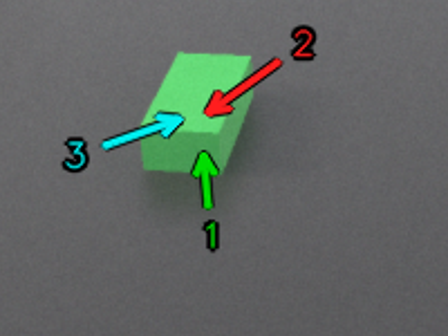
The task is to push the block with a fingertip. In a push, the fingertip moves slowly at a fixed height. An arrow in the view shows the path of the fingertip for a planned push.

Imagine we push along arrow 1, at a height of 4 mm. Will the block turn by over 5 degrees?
No.
